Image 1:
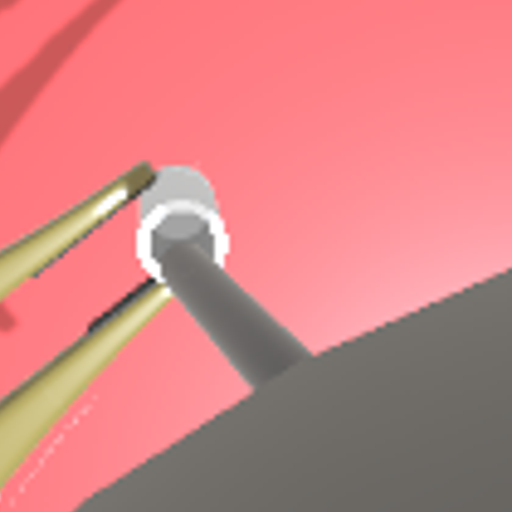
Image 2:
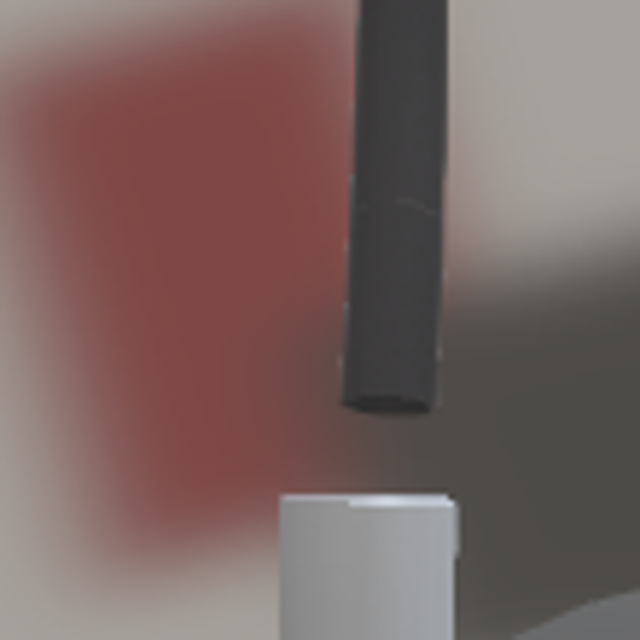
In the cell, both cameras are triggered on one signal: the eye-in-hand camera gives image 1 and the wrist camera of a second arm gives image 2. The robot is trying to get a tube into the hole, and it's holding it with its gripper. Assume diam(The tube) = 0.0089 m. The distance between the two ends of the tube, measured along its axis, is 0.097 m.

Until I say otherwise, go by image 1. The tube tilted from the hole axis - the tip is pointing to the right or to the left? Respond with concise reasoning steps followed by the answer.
Tip at [184, 267]
50 mm back along its center line: [257, 345]
If it were straight, that would be at [195, 360]
The difference has a component of 61.4 px to the right
At about 7.37 px/mm, that's 61.4 / 7.37 = 8.3 mm
Its rear end leans asin(8.3 / 50) = 10° that way, so its tip points to the left
Answer: Left

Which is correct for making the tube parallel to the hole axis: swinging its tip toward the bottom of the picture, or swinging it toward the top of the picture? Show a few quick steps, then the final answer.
Tip at [184, 267]
50 mm back along its center line: [257, 345]
If it were straight, that would be at [195, 360]
The difference has a component of 13.1 px toward the top of the picture
At about 7.02 px/mm, that's 13.1 / 7.02 = 1.9 mm
Its rear end leans asin(1.9 / 50) = 2° that way, so its tip points toward the bottom of the picture
Answer: Up
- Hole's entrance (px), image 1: [182, 244]
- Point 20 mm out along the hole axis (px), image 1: [186, 272]
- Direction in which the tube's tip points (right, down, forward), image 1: [-0.17, -0.25, 0.95]
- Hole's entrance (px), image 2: [367, 497]
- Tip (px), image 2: [388, 405]
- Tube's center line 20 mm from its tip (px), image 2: [397, 198]
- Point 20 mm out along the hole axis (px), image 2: [367, 278]
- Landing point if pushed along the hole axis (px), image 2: [388, 497]
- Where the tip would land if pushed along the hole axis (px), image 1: [182, 256]
